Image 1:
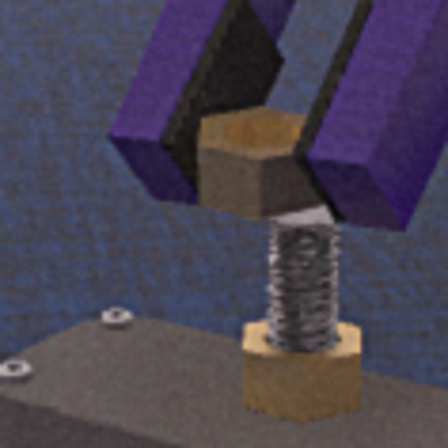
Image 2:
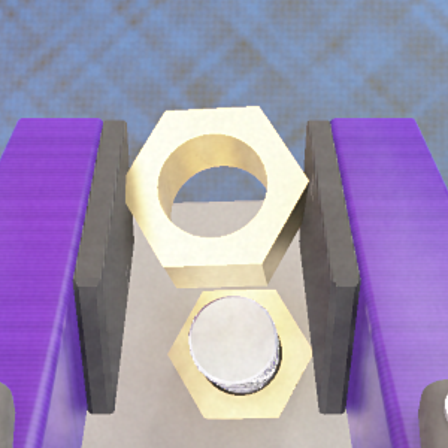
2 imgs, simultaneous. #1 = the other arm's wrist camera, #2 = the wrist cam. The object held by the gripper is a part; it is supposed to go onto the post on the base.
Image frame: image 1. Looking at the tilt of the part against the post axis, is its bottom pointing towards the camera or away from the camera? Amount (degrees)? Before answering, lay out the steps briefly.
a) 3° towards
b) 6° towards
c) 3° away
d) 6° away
If it were straight, the part would be seen about 73° from end-on
It's seen about 67° from end-on
Its top leans 73 - 67 = 6° towards the camera, so its bottom points away from the camera
Final answer: d
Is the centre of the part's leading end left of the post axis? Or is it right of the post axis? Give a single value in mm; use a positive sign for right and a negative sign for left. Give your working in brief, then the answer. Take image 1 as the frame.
Bottom at (261, 192), post at (304, 212)
Gap along the axis ≈ 6.2 mm
Pushed straight on, it lands at (260, 238)
Its miss has a component of 43.1 px left
Scale that way ≈ 7.46 px/mm
Offset = 43.1 / 7.46 = 5.8 mm
Final answer: -5.8
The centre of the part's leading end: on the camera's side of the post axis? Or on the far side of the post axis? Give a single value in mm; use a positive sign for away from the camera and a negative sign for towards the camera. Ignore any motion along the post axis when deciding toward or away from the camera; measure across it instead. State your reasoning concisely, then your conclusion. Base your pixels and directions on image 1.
Bottom at (261, 192), post at (304, 212)
Gap along the axis ≈ 6.2 mm
Pushed straight on, it lands at (260, 238)
Its miss has a component of 26.2 px towards the camera
Scale that way ≈ 2.36 px/mm
Offset = 26.2 / 2.36 = 11.1 mm
Final answer: -11.1
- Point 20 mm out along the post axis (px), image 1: (307, 70)
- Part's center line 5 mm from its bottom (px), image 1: (261, 157)
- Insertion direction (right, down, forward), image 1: [-0.01, 0.99, 0.14]
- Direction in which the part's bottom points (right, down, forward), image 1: [0.00, 0.97, 0.24]
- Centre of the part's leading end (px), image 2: (221, 213)
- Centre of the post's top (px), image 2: (232, 339)
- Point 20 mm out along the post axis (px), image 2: (221, 316)
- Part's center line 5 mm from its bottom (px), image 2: (216, 197)
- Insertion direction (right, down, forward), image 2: [0.07, 0.21, 0.98]
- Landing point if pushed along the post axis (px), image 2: (225, 226)
